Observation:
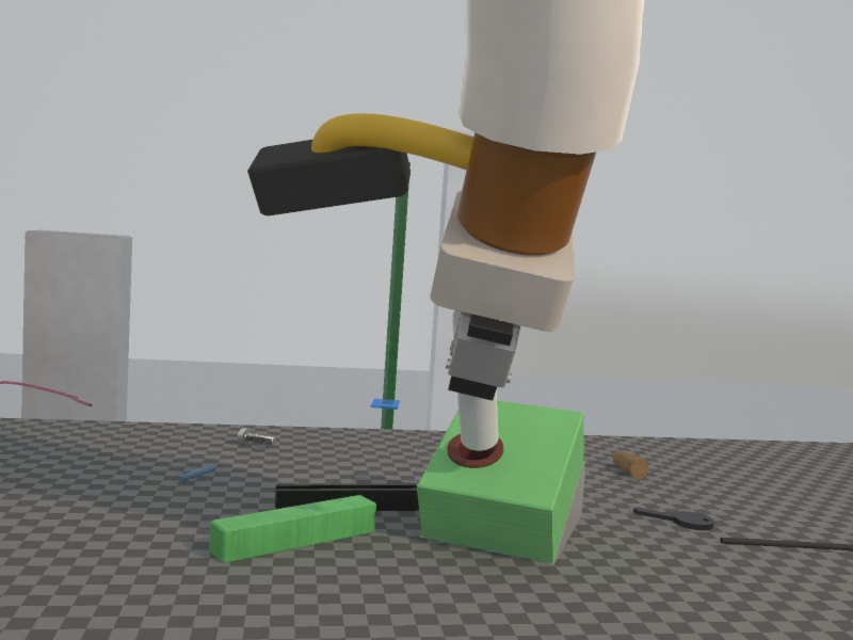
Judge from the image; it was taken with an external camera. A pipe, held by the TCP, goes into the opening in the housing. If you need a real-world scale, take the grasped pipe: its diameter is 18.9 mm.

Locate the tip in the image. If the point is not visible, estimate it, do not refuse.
(479, 437)
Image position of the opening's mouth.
(475, 446)
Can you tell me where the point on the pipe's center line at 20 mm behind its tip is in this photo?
(477, 406)
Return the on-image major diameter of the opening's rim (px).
37 px
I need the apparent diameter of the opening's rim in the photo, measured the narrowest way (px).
23 px
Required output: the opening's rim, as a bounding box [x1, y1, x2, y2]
[456, 435, 493, 458]
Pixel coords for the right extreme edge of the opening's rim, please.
(493, 445)
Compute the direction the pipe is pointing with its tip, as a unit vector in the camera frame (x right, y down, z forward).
[0.08, 0.84, 0.54]
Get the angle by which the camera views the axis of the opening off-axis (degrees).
52°
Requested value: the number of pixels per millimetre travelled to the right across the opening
1.9
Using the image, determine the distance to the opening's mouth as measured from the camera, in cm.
43.3 cm
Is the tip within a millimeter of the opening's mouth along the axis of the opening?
No
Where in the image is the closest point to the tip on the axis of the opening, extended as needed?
(473, 424)
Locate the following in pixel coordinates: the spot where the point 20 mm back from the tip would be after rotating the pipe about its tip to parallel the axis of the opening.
(477, 405)
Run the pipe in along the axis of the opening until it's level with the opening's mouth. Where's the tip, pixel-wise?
(480, 460)
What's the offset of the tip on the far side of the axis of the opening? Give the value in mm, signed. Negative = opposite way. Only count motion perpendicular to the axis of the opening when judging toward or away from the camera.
-11.4
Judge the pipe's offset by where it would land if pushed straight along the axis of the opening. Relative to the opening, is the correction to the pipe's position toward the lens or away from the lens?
Away from the lens
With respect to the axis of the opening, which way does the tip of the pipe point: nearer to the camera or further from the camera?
Further
